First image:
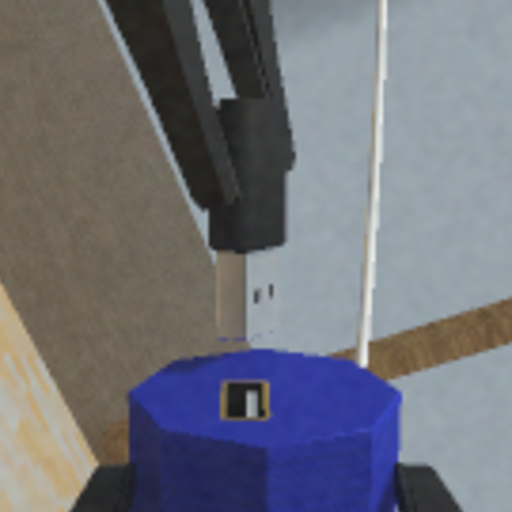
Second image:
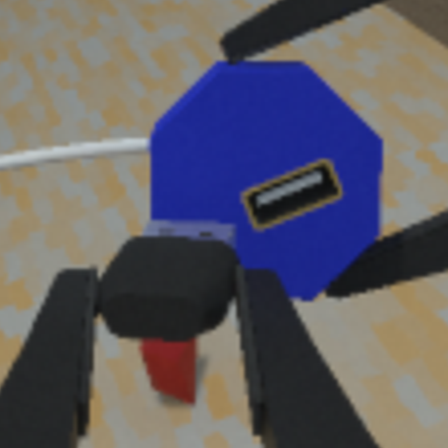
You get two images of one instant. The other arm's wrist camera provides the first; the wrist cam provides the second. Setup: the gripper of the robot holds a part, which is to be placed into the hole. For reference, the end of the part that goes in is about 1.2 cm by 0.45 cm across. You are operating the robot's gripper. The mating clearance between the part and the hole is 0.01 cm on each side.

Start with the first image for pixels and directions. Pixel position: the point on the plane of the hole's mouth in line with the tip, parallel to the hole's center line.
(249, 360)
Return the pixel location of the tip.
(249, 333)
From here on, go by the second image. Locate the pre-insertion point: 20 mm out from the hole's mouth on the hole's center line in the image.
(304, 225)
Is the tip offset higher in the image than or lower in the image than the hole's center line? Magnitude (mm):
Lower, 5.2 mm
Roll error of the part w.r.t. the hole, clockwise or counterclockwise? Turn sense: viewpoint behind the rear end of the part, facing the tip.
Clockwise
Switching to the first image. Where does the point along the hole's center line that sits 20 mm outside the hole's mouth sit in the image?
(244, 244)
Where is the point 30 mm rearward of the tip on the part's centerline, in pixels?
(248, 114)
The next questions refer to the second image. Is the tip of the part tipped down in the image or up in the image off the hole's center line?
Up
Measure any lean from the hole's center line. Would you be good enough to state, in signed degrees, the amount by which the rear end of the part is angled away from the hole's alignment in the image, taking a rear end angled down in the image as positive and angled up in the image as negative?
+3.2°
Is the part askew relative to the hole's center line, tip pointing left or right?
Right
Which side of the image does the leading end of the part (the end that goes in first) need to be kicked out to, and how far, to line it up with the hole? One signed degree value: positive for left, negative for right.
6.9°
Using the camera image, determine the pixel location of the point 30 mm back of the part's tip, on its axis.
(155, 311)
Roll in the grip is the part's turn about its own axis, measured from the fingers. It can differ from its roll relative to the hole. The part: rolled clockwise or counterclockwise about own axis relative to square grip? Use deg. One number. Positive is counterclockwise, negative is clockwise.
0.2
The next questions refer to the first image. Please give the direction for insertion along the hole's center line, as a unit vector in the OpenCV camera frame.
[0.00, 0.97, 0.25]
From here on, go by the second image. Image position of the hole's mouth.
(292, 194)
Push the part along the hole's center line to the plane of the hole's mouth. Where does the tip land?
(192, 231)
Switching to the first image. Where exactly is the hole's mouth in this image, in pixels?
(244, 399)
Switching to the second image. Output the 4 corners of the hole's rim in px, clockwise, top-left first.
(245, 195), (326, 162), (339, 193), (258, 226)
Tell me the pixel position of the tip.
(191, 237)
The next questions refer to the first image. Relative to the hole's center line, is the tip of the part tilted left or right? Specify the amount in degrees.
Right, 0.3°
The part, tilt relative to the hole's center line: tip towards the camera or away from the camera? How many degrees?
Towards, 7.6°
